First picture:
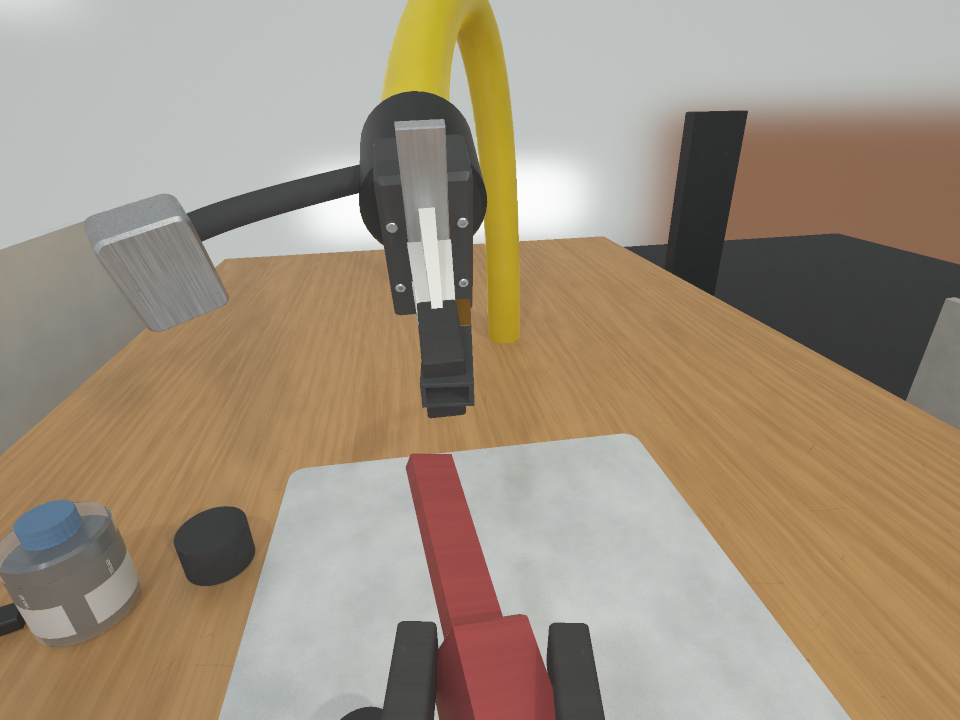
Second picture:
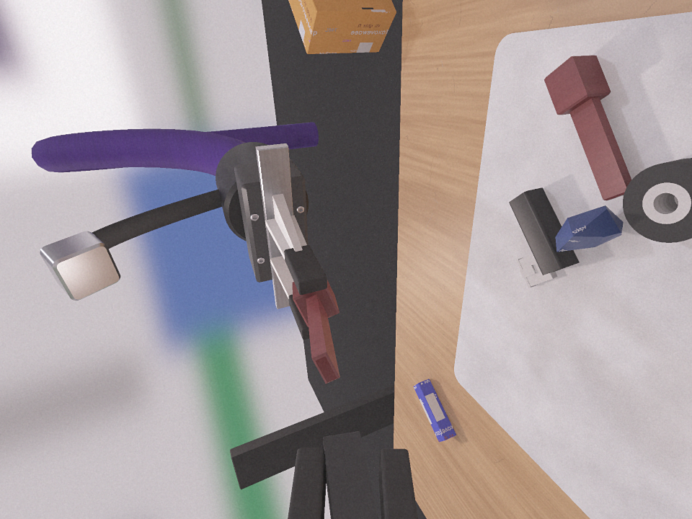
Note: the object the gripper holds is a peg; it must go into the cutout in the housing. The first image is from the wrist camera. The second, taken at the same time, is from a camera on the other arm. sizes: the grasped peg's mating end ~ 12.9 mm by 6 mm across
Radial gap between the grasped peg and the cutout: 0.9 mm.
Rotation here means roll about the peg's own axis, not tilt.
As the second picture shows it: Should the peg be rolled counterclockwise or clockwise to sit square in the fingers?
clockwise
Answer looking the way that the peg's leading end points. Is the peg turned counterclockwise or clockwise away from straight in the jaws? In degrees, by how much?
22° clockwise
